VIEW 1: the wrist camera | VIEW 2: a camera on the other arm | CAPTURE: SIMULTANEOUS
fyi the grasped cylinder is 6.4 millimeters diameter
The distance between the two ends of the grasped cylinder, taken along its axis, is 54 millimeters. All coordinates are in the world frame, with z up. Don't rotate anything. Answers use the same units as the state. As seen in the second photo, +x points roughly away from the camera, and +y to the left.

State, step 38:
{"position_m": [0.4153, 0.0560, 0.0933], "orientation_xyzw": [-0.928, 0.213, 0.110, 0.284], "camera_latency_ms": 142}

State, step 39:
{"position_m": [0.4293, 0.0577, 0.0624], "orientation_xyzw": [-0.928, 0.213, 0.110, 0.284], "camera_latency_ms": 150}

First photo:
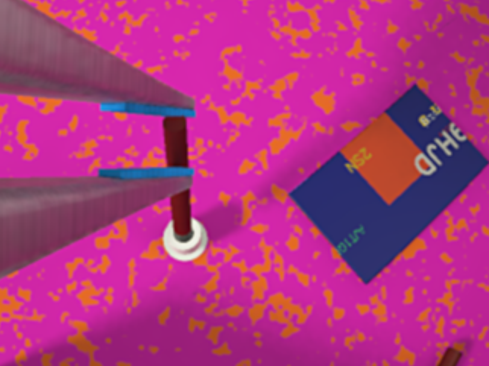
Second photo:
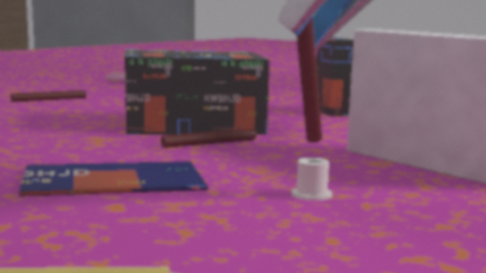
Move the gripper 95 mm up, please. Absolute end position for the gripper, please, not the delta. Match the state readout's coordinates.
[0.4293, 0.0577, 0.1574]
